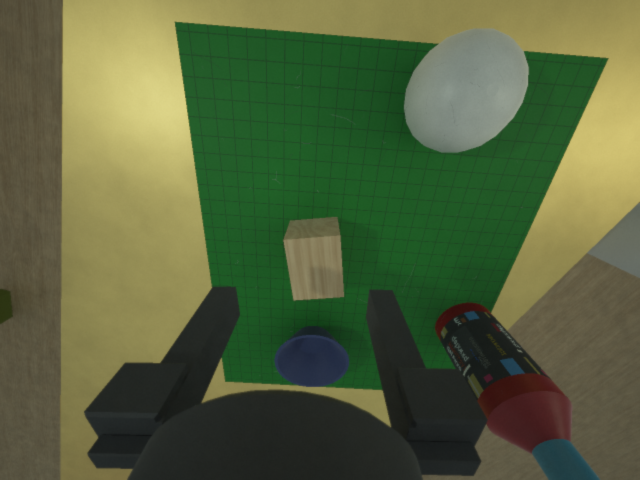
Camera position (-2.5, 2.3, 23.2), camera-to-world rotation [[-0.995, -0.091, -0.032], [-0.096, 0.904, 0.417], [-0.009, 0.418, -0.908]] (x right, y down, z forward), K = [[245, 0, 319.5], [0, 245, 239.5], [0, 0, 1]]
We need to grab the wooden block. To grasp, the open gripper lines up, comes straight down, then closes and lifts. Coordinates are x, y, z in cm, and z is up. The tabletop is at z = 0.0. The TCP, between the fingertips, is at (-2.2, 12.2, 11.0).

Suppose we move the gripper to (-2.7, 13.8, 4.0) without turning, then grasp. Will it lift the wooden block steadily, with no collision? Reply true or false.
true
